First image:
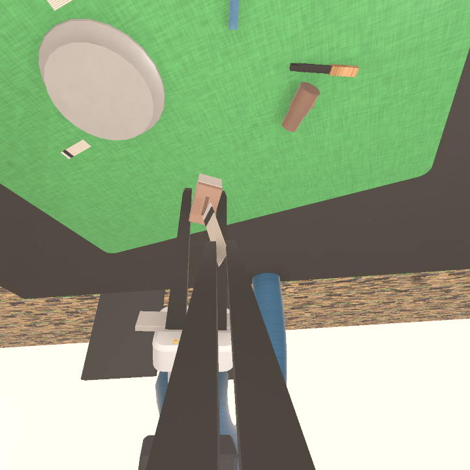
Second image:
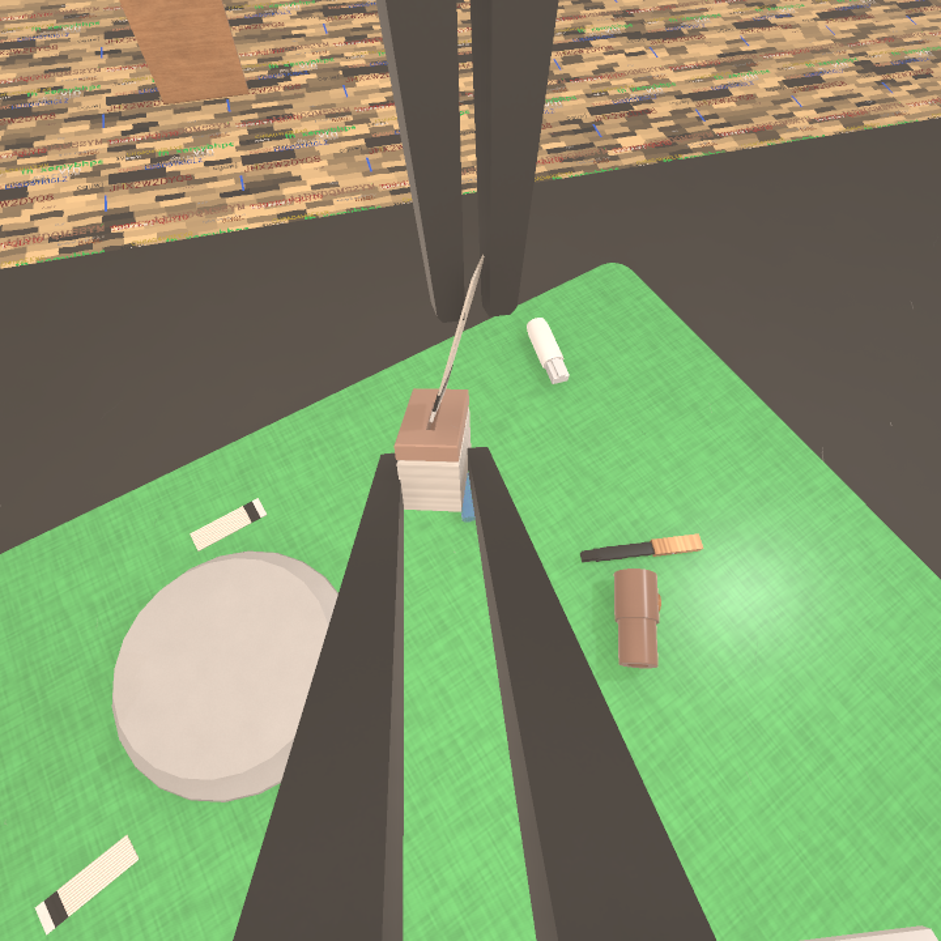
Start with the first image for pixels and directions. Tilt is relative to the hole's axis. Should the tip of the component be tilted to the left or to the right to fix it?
The tip should be tilted to the right.
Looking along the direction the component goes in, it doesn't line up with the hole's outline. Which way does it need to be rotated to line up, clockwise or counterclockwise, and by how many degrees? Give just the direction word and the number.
counterclockwise 7
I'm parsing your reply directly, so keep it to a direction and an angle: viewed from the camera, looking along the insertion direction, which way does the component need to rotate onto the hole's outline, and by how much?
counterclockwise 7°
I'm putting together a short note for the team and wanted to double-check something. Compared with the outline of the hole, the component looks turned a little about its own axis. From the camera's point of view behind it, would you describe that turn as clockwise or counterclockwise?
Clockwise
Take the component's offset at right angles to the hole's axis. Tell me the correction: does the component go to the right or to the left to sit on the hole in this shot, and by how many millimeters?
To the left, 1 millimeter
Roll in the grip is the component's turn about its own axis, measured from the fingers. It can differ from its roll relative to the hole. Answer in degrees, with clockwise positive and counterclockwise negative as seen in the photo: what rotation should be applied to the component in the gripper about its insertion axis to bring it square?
-27°
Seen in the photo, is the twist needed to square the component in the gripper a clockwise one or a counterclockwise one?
It's a counterclockwise twist.
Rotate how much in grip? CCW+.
+27°
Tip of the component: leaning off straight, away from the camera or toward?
Toward
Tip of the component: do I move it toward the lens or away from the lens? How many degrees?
Away from the lens, 15°
